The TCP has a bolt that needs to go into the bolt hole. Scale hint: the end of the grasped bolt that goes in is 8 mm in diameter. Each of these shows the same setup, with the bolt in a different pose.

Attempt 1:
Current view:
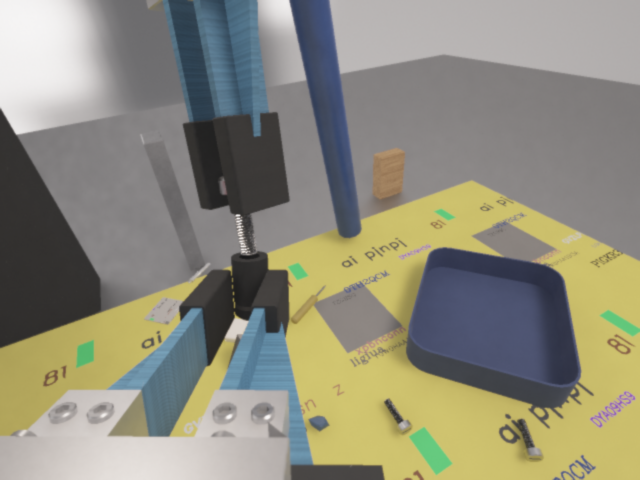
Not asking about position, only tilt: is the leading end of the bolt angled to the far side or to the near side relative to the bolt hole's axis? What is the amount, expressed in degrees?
2° to the far side
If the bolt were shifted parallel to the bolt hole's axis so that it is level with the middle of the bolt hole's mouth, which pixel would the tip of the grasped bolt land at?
x=249, y=255

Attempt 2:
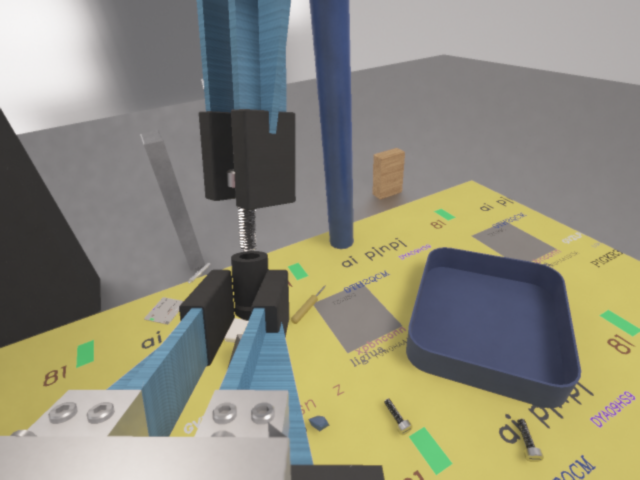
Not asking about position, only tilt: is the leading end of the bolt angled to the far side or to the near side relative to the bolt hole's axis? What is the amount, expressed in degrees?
2° to the far side
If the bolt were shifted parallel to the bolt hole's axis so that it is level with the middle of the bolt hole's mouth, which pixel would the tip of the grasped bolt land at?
x=248, y=255

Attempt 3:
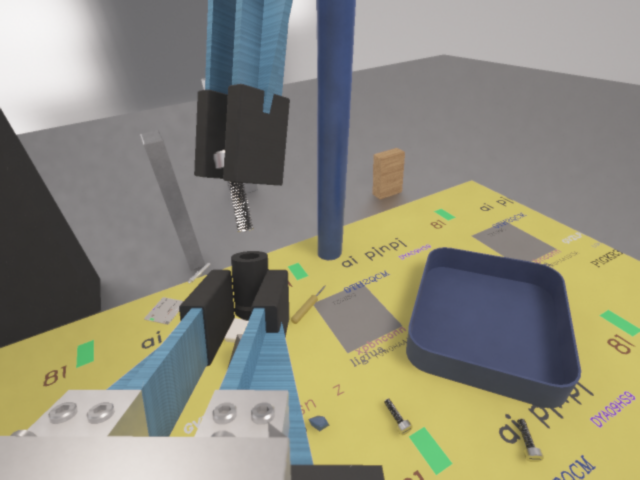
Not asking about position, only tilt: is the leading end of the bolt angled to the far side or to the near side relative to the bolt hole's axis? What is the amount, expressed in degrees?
5° to the near side
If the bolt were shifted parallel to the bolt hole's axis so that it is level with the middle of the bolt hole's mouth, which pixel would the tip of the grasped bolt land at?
x=247, y=254

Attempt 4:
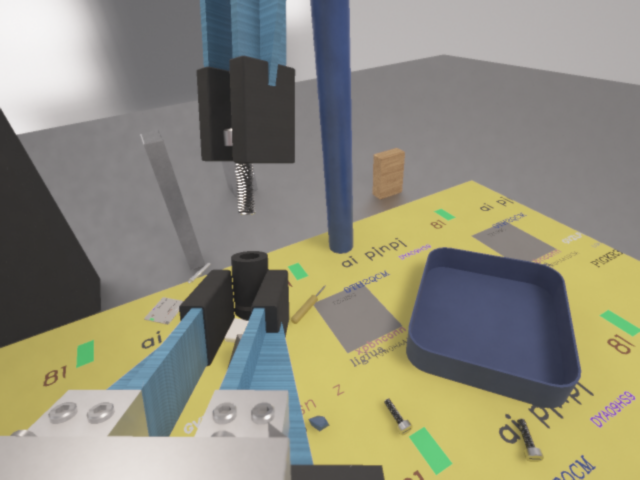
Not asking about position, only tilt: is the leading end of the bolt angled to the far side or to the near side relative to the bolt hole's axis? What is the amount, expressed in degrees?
0°
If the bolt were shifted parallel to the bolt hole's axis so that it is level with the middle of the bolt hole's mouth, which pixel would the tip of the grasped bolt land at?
x=249, y=256

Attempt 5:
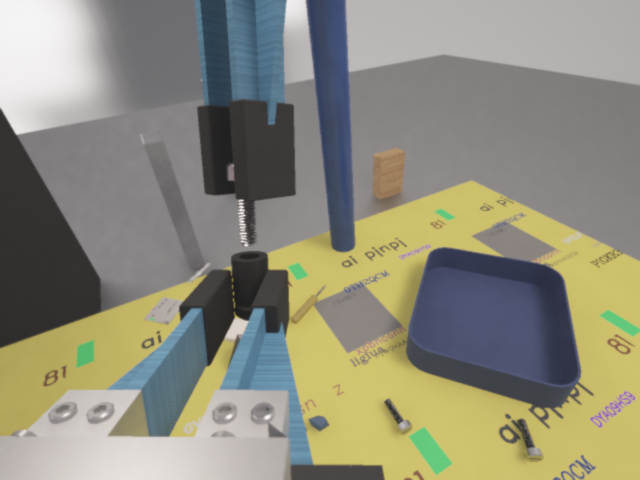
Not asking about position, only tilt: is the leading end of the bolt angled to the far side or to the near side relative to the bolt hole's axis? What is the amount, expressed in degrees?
0°
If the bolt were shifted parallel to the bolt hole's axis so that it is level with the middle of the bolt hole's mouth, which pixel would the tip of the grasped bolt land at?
x=249, y=256

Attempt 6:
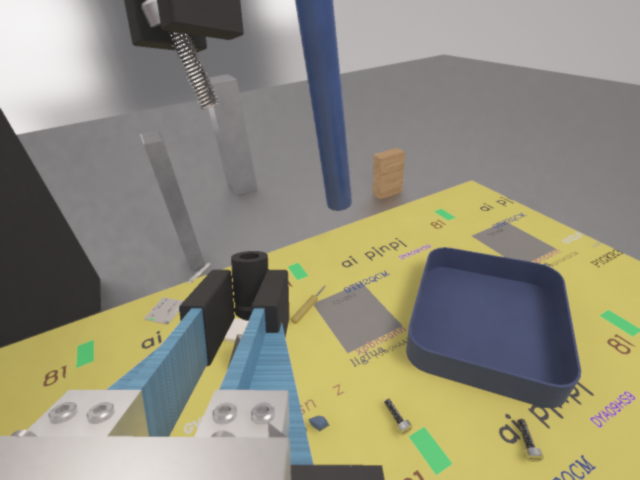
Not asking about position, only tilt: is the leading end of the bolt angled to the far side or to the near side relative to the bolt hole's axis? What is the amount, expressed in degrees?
16° to the far side
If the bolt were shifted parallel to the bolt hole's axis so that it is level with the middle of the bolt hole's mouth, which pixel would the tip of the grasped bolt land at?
x=223, y=263

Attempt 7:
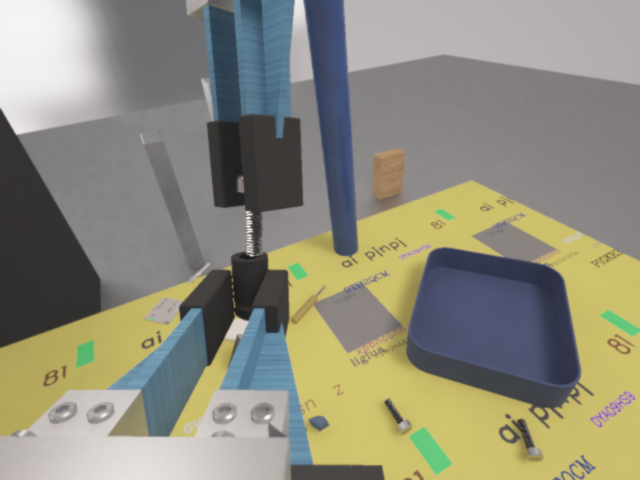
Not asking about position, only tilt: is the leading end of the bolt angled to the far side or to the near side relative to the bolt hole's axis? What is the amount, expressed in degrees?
1° to the near side
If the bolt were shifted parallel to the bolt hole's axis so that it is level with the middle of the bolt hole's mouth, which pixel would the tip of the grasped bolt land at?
x=254, y=254
